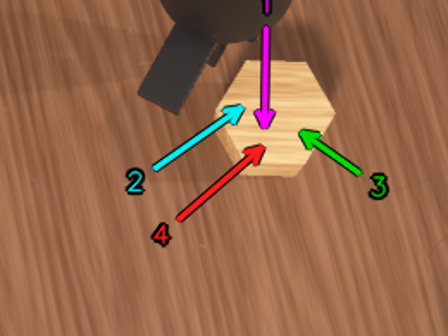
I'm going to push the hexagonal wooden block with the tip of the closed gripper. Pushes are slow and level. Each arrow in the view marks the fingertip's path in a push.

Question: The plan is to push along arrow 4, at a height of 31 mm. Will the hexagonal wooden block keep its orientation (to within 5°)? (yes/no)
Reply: no
